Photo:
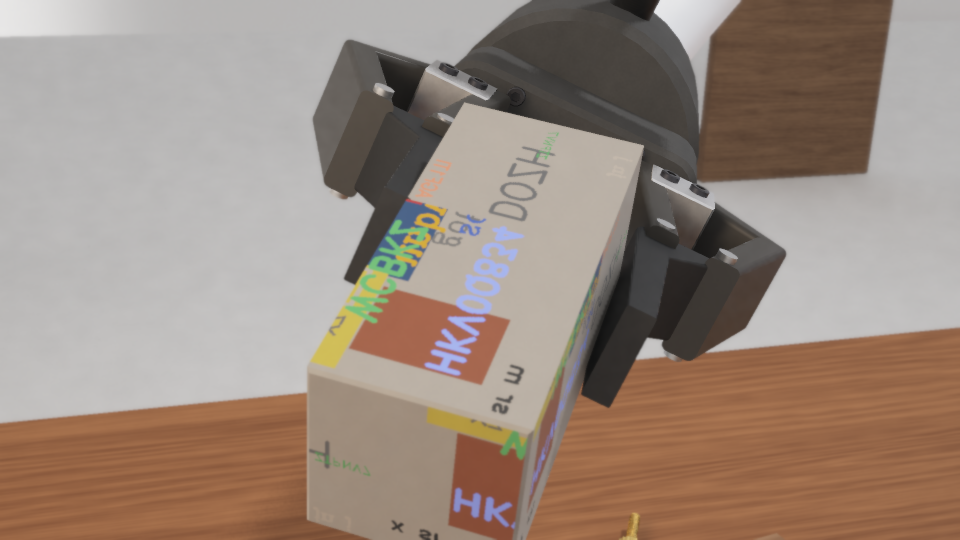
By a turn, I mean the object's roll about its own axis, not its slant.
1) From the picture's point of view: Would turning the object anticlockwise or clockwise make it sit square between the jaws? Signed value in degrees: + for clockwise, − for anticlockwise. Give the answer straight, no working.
15

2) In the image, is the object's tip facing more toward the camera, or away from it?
Toward
